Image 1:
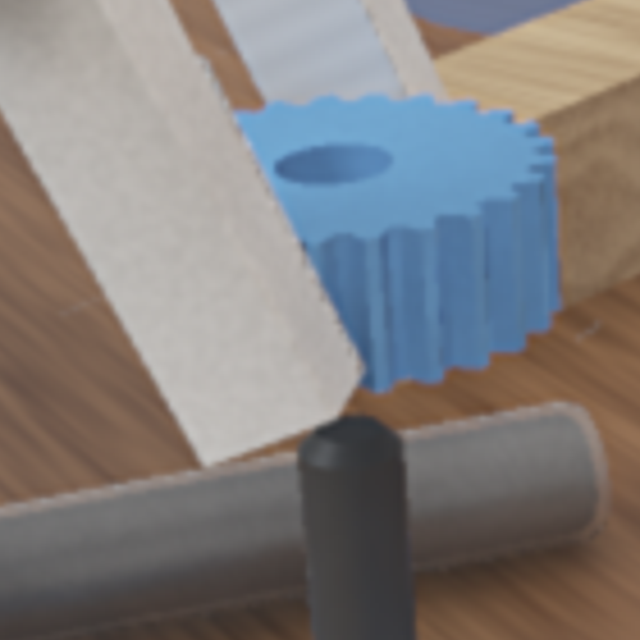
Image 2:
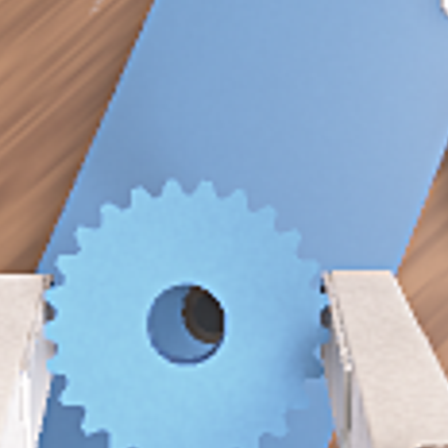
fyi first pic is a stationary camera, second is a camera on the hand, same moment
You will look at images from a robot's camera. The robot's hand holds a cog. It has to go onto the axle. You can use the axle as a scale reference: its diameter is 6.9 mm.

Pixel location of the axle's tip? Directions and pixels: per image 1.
(349, 428)
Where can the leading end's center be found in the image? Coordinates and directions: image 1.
(344, 310)
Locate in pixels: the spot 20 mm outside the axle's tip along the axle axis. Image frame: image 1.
(326, 130)
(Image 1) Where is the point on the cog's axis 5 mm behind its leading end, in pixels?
(338, 236)
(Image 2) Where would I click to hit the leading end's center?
(187, 320)
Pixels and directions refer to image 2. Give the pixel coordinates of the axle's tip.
(214, 312)
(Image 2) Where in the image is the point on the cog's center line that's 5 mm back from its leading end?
(187, 322)
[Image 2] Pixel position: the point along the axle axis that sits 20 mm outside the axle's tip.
(218, 319)
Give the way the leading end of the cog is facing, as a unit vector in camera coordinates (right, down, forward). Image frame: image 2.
[0.00, 0.15, 0.99]
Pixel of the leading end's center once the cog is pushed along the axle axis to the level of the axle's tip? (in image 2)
(187, 318)
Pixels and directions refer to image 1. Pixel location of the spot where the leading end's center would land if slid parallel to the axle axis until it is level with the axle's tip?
(351, 409)
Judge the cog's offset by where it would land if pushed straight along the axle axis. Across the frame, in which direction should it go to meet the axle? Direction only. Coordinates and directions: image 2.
right
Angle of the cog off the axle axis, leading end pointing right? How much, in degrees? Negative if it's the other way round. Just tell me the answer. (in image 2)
1
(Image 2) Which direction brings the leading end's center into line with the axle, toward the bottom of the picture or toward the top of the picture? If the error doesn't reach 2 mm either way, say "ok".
ok
